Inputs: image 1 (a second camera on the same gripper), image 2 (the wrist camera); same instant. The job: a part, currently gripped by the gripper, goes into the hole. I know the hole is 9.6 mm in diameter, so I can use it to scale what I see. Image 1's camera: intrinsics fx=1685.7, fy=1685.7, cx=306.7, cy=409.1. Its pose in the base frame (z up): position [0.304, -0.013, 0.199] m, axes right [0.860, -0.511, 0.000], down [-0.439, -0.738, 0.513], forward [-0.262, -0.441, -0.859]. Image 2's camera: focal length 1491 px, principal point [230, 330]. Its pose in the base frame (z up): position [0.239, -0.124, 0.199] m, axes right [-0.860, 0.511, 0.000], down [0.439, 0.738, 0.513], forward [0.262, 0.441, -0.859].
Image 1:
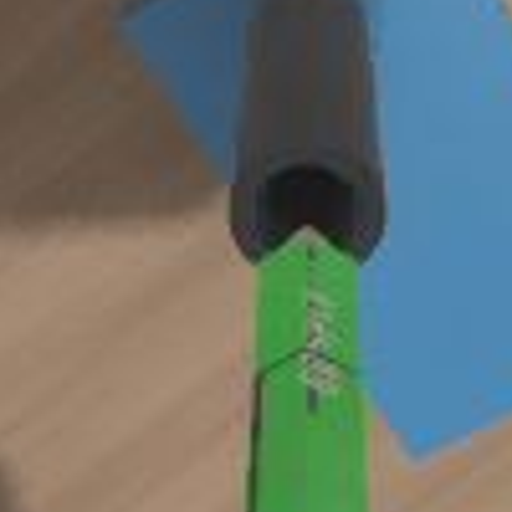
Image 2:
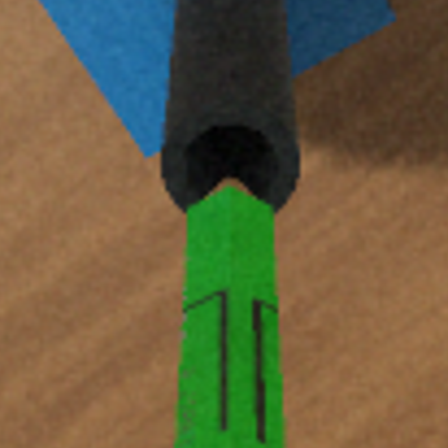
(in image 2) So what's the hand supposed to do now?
It's lined up and straight, so guide it straight in.
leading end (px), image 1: [307, 229]
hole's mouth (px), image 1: [307, 215]
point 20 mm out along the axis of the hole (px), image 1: [307, 317]
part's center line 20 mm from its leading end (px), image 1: [307, 335]
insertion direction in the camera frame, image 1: [0.00, -0.51, 0.86]
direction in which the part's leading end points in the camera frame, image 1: [0.00, -0.51, 0.86]
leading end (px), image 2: [230, 179]
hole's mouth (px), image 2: [230, 167]
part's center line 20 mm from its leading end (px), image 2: [230, 274]
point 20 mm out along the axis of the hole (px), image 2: [230, 258]
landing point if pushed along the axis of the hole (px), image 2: [230, 167]
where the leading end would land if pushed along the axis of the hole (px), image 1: [307, 215]
